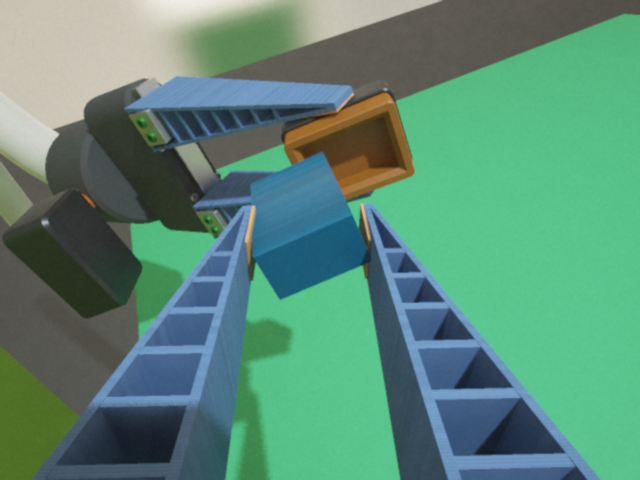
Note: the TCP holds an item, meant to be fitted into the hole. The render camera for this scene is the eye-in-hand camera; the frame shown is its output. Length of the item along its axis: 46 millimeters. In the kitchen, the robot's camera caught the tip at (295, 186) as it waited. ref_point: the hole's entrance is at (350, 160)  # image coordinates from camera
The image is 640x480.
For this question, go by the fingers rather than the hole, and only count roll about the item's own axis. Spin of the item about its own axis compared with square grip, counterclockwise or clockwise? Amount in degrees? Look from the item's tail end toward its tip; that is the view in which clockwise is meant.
22 degrees counterclockwise

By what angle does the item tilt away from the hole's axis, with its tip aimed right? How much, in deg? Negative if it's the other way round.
-8

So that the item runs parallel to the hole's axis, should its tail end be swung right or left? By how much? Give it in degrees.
8 degrees left

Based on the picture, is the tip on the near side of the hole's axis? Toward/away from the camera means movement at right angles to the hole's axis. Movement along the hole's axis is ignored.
No

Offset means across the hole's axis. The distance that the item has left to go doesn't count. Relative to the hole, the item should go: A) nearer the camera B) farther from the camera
A

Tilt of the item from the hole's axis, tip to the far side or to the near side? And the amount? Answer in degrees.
3 degrees to the far side

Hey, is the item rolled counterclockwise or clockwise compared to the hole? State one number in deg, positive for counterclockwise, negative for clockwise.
0
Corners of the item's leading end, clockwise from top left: (250, 183), (322, 151), (338, 190), (270, 220)
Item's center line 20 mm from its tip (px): (302, 213)
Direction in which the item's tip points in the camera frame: [-0.14, -0.51, 0.85]
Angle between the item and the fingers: 8 degrees
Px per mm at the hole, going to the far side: 2.4

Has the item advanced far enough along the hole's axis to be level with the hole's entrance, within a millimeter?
No
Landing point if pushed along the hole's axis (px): (296, 173)
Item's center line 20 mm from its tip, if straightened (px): (294, 216)
